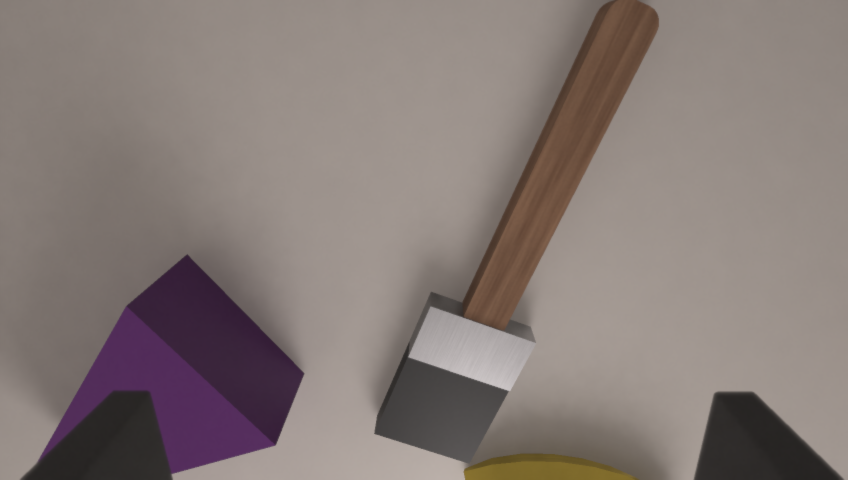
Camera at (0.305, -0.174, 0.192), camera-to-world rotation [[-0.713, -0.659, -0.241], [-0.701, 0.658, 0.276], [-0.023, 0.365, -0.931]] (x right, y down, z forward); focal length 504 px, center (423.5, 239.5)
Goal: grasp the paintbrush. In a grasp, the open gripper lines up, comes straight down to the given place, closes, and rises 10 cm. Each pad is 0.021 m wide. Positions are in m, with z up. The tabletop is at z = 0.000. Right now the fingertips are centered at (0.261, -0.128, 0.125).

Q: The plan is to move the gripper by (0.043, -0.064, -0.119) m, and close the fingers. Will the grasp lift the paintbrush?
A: No

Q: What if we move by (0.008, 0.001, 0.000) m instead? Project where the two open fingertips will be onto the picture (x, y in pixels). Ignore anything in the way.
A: (118, 415) and (668, 417)

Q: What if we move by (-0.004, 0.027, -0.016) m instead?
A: (148, 465) and (571, 467)

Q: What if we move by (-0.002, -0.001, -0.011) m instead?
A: (201, 401) and (681, 402)

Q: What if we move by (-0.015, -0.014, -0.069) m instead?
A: (349, 273) and (657, 271)

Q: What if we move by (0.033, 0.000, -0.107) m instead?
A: (237, 164) and (496, 162)

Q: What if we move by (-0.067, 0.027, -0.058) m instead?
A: (379, 472) and (663, 474)
